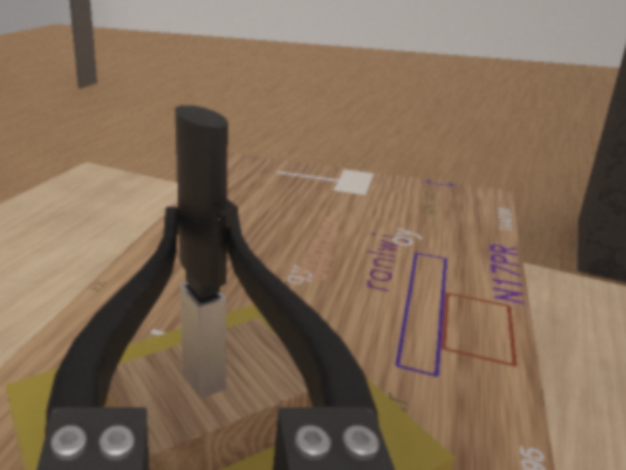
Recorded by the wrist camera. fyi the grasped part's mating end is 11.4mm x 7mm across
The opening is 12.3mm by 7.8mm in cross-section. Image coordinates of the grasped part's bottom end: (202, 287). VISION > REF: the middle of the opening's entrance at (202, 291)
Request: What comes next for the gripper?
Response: It's lined up and straight, so push it straight in.
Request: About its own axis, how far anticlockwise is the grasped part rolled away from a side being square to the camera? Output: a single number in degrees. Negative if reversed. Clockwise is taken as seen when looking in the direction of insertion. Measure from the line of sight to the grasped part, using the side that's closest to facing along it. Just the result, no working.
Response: 27
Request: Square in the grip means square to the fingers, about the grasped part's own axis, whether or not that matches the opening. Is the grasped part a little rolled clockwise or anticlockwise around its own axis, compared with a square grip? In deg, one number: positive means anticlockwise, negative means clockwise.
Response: 26
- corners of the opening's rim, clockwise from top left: (183, 285), (204, 279), (222, 297), (200, 304)
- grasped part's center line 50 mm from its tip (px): (200, 143)
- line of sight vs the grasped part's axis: 57 deg
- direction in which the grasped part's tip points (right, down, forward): [0.02, 0.92, 0.39]
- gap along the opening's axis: 1.4 mm
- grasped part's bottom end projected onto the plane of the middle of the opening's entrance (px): (202, 290)
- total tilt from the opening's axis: 0 deg
